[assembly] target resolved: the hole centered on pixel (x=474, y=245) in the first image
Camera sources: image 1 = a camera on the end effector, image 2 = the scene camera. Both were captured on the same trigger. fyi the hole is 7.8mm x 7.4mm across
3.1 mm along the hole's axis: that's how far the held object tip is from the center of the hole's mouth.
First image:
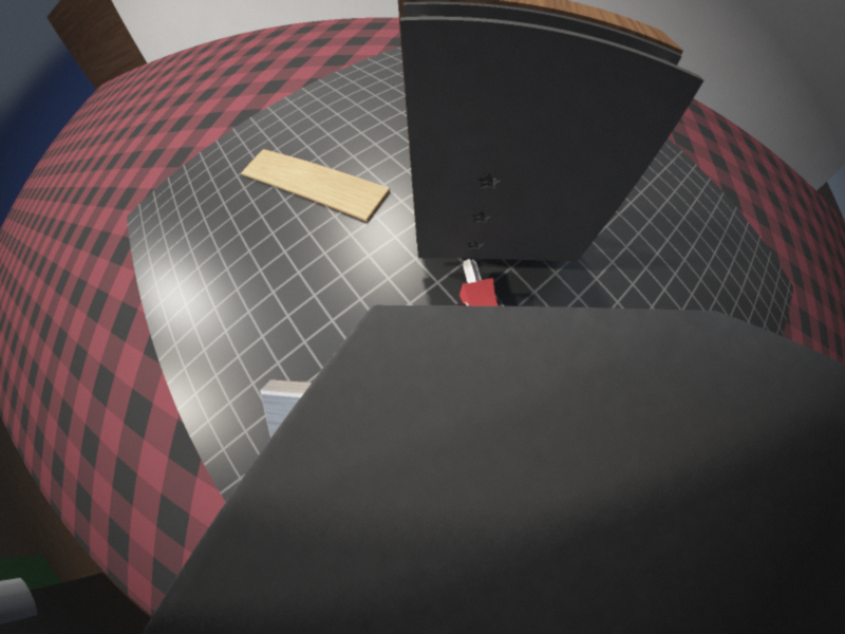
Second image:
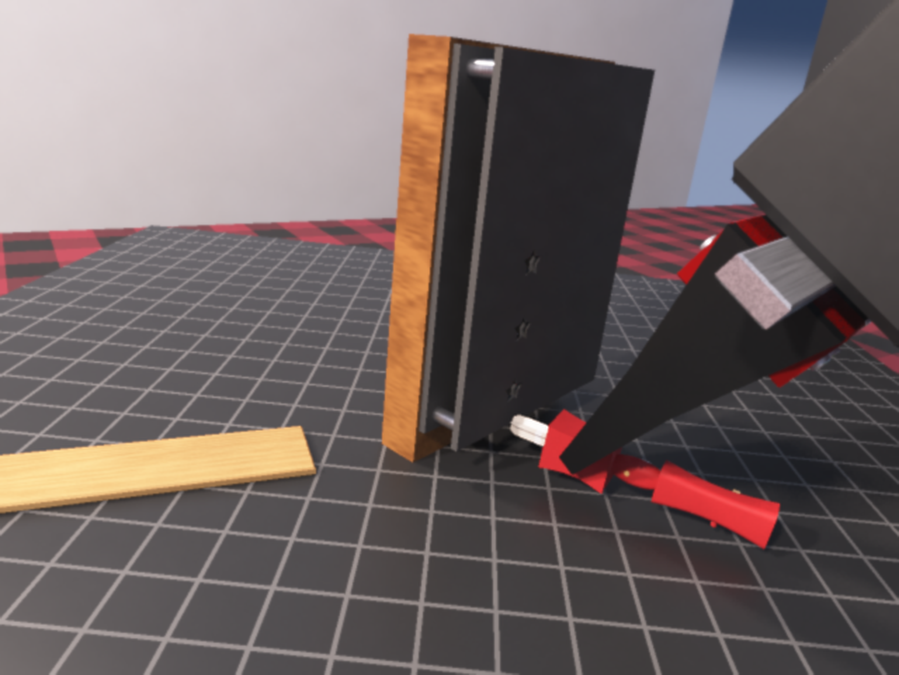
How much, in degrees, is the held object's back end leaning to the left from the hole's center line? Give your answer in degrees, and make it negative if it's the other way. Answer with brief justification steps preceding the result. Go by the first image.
Tip at x=468, y=261
20 mm back along its center line: x=478, y=298
If it were straight, that would be at x=470, y=299
The difference has a component of 8.6 px to the right
At about 2.14 px/mm, that's 8.6 / 2.14 = 4.0 mm
Its back end leans asin(4.0 / 20) = 12° that way, so its tip points to the left
So: -12
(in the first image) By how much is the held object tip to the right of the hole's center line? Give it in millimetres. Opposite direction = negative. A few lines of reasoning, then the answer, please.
Tip at x=468, y=261, hole at x=474, y=245
Gap along the axis ≈ 3.1 mm
Pushed straight in, it lands at x=468, y=255
Its miss has a component of 7.4 px to the left
Scale that way ≈ 2.08 px/mm
Offset = 7.4 / 2.08 = 3.6 mm
So: -3.6
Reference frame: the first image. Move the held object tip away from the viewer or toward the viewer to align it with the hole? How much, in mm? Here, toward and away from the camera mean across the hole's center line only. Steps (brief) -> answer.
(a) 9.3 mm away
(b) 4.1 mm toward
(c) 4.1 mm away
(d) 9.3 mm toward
The first image: tip at x=468, y=261, hole at x=474, y=245
The second image: tip at x=513, y=422, hole at x=513, y=390
Let g be the gap along the axis, d the offset away from the first image's camera, and s the offset to the right in the first image
s ≈ -3.6 mm
In the first image it looks 7.5 mm out along the axis: 0.86 g + 0.51 d + 0.01 s = 7.5
In the second image it looks 9.6 mm across the axis (down is positive): 0.79 d - 0.62 s = 9.6
Solving: g = 3.2 mm, d = 9.3 mm
So: d
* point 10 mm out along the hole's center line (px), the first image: x=476, y=264
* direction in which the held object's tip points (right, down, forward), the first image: [-0.20, -0.94, 0.27]
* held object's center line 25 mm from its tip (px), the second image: x=583, y=450
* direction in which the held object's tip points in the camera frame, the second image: [-0.86, -0.31, 0.41]
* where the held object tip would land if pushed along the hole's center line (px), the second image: x=505, y=418
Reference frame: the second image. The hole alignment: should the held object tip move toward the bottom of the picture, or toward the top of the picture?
up
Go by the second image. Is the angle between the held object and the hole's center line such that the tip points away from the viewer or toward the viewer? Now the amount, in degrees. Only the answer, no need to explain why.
toward, 12°
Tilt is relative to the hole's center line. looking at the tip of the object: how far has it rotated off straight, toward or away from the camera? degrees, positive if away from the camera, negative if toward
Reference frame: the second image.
-12°
